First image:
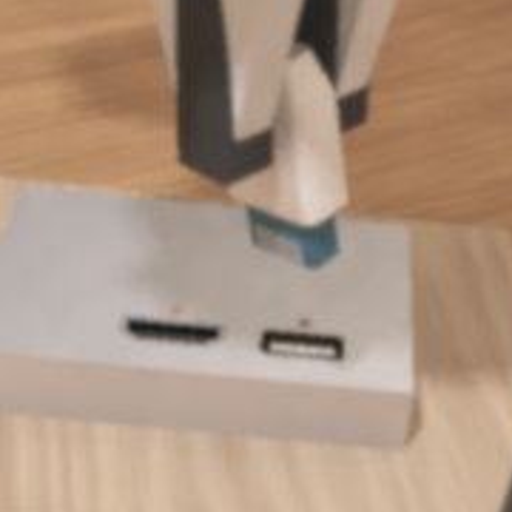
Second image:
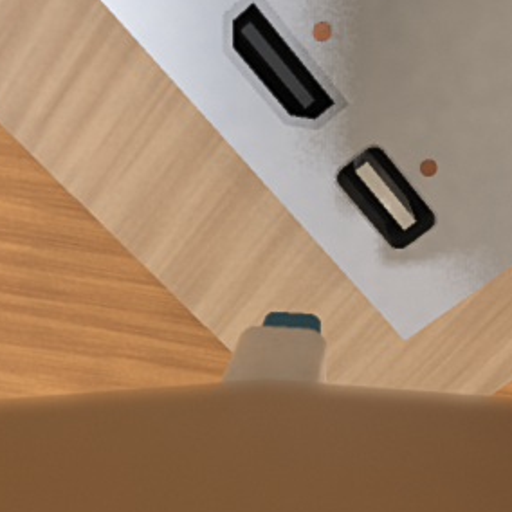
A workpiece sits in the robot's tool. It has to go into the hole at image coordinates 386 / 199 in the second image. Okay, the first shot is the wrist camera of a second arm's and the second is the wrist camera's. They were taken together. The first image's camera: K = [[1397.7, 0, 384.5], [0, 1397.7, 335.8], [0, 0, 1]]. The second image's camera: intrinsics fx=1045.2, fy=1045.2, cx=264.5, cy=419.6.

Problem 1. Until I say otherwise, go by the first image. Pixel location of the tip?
[295, 248]
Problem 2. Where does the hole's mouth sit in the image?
[302, 345]
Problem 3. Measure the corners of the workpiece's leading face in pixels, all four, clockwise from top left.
[249, 244], [277, 225], [343, 252], [314, 272]
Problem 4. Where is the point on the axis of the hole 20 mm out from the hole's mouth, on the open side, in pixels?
[314, 235]
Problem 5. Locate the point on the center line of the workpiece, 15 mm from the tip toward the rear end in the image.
[281, 153]
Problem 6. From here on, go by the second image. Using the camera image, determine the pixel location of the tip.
[291, 368]
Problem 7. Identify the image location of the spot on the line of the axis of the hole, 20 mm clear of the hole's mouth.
[412, 274]
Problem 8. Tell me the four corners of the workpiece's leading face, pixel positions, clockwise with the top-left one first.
[264, 310], [321, 313], [317, 423], [263, 419]
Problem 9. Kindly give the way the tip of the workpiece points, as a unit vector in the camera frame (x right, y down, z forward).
[0.14, -0.46, 0.88]
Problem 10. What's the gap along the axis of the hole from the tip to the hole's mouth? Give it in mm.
26.1 mm
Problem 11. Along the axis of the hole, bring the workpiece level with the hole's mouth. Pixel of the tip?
[280, 256]
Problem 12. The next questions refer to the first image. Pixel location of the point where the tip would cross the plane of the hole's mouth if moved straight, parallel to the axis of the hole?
[280, 399]
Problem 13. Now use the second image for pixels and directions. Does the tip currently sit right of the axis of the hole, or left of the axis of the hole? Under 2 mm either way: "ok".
Left
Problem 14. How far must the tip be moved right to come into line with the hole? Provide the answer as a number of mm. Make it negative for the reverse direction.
+14.0
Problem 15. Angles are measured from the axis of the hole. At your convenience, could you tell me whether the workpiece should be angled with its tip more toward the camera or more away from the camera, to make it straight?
Toward
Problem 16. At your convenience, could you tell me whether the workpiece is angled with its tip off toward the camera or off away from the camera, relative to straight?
Away
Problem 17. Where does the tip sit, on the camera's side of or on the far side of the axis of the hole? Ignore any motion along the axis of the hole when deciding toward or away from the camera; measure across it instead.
Far side
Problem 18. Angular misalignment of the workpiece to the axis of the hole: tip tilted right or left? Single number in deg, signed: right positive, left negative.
+8.1
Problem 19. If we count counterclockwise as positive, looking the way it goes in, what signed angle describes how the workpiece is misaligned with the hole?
-40.1°
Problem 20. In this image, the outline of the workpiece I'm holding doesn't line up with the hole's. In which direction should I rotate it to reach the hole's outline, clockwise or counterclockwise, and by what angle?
Counterclockwise, 40.1°.
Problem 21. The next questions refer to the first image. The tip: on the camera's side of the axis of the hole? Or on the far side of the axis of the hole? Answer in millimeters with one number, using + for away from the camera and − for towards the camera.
-14.4
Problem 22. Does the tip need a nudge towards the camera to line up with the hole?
No
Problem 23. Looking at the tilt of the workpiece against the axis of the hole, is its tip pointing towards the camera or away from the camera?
Away
